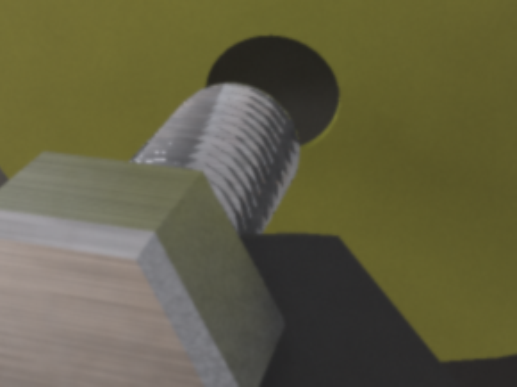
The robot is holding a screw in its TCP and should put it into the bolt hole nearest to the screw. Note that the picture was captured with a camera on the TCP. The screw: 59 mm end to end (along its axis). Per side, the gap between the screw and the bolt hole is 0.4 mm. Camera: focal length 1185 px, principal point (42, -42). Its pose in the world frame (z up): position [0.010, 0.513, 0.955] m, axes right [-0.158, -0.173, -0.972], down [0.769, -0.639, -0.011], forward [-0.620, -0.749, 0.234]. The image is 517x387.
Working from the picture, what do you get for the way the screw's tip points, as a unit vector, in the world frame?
[-0.75, -0.64, -0.15]
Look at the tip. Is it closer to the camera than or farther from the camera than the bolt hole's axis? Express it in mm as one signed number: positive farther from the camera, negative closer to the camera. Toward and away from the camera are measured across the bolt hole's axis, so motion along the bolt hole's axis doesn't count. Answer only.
3
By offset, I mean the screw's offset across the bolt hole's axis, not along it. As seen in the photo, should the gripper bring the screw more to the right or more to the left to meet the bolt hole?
It should bring it more to the right.
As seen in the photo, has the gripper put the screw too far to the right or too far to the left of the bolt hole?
It has put it too far to the left.
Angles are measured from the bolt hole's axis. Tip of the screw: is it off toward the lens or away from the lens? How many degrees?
Away from the lens, 7.6°
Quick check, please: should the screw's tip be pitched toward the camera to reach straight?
Yes
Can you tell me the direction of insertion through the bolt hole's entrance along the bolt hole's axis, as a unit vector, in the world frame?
[-0.85, -0.52, 0.00]
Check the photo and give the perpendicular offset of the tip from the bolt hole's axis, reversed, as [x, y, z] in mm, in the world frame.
[-1.2, 2.0, -3.8]
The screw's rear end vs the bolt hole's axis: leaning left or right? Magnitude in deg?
Left, 10.0°
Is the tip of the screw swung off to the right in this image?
Yes.
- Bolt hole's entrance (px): (271, 96)
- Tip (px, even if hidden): (236, 143)
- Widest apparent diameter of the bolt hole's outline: 135 px
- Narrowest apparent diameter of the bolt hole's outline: 120 px
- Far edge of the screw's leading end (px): (227, 198)
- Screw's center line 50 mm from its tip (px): (97, 328)
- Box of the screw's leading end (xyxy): [179, 85, 296, 200]
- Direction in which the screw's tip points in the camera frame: [0.38, -0.17, 0.91]
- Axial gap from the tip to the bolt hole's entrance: 9 mm
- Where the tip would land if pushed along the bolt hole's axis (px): (241, 112)
